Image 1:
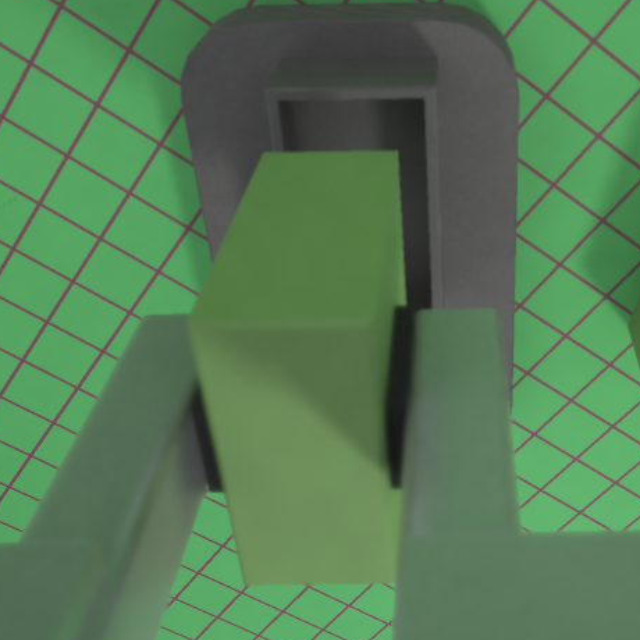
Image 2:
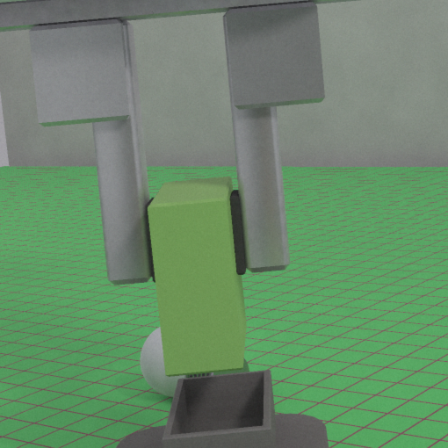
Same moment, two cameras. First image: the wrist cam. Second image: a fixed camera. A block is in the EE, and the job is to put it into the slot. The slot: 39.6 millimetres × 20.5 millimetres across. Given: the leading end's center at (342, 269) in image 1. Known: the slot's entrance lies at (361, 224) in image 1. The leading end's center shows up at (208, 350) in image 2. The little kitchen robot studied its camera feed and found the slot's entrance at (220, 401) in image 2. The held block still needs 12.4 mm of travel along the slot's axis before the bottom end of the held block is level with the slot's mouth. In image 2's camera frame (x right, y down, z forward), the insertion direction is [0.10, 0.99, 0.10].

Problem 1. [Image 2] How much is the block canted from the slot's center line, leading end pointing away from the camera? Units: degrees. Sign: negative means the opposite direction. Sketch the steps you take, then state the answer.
Leading end at (208, 350)
30 mm back along its center line: (195, 225)
If it were straight, that would be at (195, 225)
The difference has a component of 0.0 px away from the camera
At about 0.72 px/mm, that's 0.0 / 0.72 = 0.0 mm
Its tail end leans asin(0.0 / 30) = 0° that way
Answer: 0
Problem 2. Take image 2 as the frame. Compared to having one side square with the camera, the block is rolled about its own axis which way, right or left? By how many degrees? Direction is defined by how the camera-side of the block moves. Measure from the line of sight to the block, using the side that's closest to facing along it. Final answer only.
Left, 5 deg
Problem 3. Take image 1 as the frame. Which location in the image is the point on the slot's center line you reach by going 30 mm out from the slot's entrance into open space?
(338, 343)
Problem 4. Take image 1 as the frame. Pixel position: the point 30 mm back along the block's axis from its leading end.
(312, 414)
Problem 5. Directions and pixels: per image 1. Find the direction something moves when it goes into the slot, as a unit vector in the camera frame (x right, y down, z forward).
[0.00, -0.52, 0.85]
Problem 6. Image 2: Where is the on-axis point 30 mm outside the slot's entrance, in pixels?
(207, 276)
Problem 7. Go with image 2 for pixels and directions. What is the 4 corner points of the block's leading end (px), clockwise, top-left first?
(180, 334), (244, 328), (240, 369), (168, 376)
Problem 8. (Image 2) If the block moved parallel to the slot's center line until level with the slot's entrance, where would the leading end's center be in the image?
(214, 402)
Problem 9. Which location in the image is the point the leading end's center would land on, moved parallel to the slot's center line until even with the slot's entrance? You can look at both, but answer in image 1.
(351, 226)
